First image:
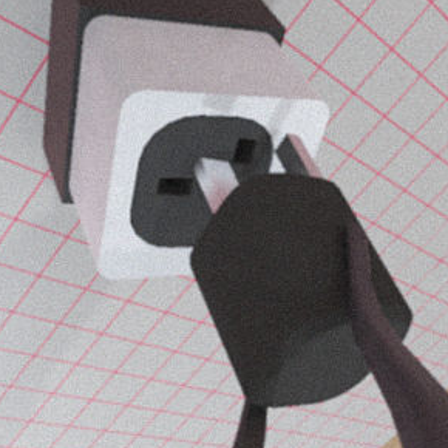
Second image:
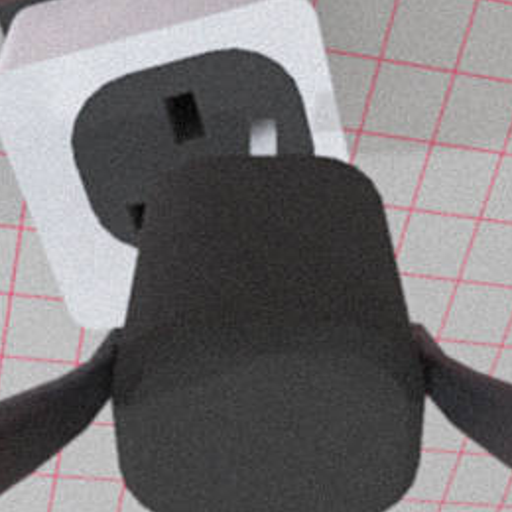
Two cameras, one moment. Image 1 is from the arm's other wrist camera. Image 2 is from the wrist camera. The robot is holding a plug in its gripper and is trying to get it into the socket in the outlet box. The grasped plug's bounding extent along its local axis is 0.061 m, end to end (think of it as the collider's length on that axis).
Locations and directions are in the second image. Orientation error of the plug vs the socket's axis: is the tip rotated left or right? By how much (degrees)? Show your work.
Tip at (263, 175)
50 mm back along its center line: (267, 383)
If it were straight, that would be at (319, 358)
The difference has a component of 56.1 px left
At about 7.86 px/mm, that's 56.1 / 7.86 = 7.1 mm
Its rear end leans asin(7.1 / 50) = 8° that way, so its tip points right
Final answer: Right, 8°
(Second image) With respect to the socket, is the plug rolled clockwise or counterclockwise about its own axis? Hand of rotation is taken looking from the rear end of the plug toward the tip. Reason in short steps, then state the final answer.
Across its tip, its midline runs from (184, 176) to (343, 173)
Matched to the socket, that would run from (187, 190) to (342, 159)
So it's rolled about 12° clockwise
Final answer: Clockwise
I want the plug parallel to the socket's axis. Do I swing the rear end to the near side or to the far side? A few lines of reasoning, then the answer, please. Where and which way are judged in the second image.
If it were straight, the plug would be seen about 29° from end-on
It's seen about 32° from end-on
Its rear end leans 32 - 29 = 3° to the far side, so its tip points to the near side
Final answer: Near side
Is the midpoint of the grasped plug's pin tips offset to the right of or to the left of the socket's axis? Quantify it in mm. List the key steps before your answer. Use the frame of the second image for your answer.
Tip at (263, 175), socket at (196, 154)
Gap along the axis ≈ 7.4 mm
Pushed straight in, it lands at (258, 156)
Its miss has a component of 59.8 px right
Scale that way ≈ 5.44 px/mm
Offset = 59.8 / 5.44 = 11.0 mm
Final answer: Right, 11.0 mm
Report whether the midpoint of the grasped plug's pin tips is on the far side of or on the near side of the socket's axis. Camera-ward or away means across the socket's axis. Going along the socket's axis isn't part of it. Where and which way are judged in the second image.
Far side
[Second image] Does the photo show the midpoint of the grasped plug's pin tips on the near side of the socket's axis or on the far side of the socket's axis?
Far side
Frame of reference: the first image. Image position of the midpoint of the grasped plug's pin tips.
(234, 168)
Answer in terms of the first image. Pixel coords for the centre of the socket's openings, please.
(202, 186)
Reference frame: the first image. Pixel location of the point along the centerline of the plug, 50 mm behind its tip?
(314, 327)
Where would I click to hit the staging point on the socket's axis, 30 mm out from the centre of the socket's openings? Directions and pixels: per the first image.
(242, 260)
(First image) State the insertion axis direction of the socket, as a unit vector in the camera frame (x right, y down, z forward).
[-0.40, -0.70, 0.59]
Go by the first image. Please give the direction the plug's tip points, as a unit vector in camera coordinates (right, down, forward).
[-0.39, -0.79, 0.47]
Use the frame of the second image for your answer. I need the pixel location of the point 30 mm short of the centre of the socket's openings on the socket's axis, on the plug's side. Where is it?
(210, 241)
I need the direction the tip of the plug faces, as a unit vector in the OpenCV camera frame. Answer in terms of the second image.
[0.00, -0.44, 0.90]
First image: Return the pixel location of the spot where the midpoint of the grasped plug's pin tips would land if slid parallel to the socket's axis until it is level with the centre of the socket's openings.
(224, 152)
